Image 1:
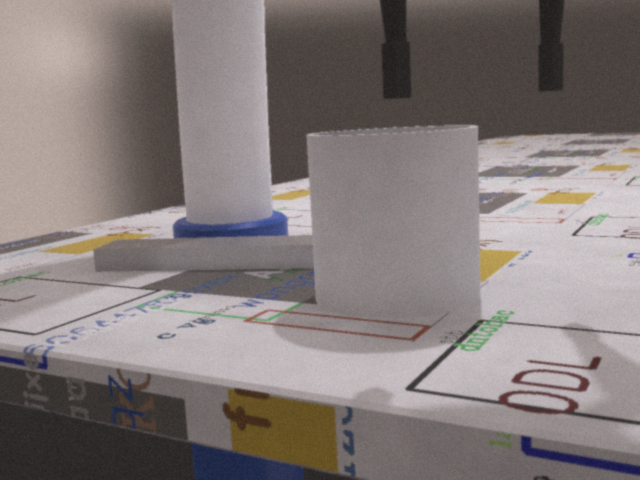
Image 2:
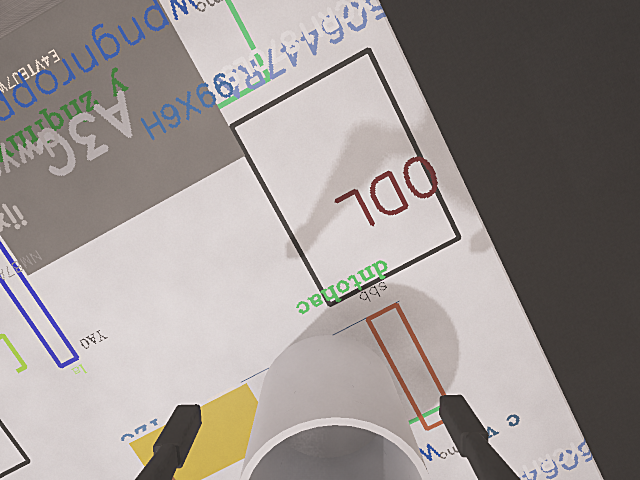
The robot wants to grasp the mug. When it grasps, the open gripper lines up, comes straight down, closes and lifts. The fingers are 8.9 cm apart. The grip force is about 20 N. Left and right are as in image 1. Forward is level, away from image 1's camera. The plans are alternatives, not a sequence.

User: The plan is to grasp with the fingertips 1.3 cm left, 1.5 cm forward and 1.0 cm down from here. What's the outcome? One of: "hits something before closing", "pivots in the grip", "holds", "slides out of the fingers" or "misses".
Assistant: misses

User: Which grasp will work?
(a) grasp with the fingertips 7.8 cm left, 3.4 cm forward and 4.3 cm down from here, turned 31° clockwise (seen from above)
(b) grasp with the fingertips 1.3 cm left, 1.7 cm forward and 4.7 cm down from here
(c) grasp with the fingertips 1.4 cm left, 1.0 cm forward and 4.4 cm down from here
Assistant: (a)

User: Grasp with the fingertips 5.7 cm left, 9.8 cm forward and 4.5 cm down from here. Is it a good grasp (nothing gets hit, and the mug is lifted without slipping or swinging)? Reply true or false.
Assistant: false

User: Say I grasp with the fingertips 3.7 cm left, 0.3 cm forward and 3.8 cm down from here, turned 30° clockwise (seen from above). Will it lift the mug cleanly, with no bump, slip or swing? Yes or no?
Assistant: No

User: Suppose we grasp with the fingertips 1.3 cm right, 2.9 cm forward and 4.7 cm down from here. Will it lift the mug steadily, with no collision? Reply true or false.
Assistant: false

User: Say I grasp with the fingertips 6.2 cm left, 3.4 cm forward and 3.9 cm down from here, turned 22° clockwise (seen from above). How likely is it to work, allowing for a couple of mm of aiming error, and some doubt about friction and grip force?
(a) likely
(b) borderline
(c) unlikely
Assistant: a
